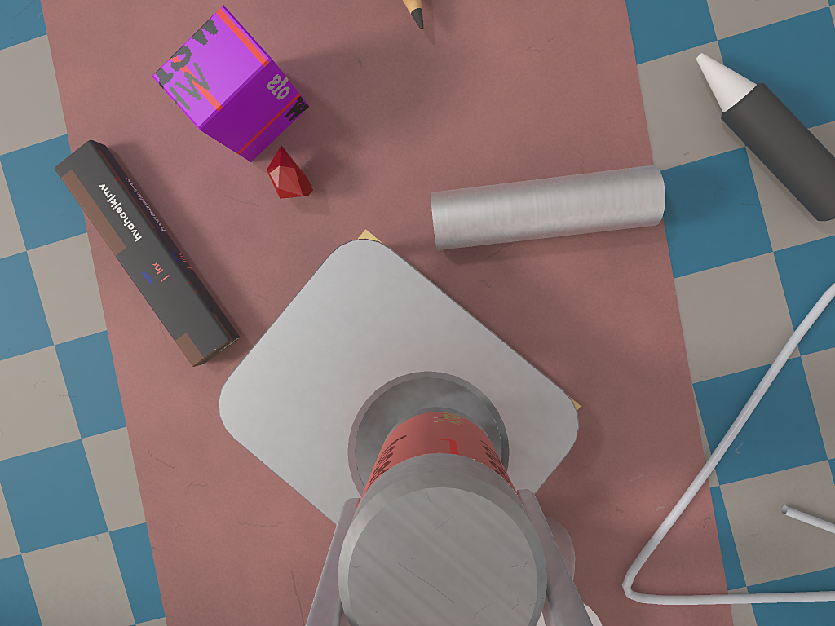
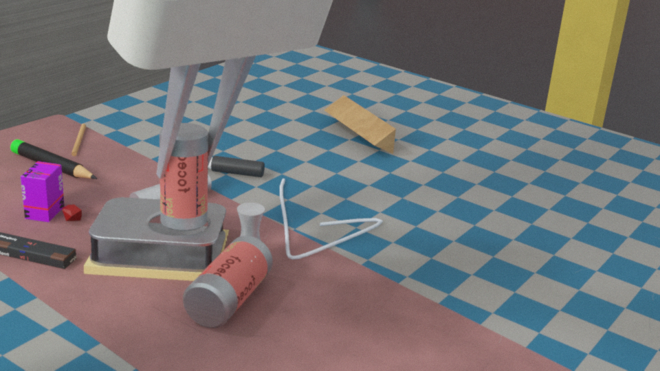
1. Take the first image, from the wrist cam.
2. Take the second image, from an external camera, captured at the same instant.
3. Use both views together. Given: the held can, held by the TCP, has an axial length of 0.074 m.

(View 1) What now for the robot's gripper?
It's lined up and straight, so guide it straight in.
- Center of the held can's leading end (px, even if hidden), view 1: (437, 463)
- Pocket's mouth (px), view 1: (428, 452)
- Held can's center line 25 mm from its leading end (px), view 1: (438, 489)
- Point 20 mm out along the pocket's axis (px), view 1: (428, 470)
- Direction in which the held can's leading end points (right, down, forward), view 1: [0.03, 0.02, 1.00]
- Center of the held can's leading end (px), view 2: (184, 222)
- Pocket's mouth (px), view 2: (178, 221)
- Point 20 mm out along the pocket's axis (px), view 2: (178, 197)
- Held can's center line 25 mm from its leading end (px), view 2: (184, 191)
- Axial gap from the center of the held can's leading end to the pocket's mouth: 0 mm
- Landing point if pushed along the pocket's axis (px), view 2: (184, 222)
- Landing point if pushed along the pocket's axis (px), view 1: (437, 463)
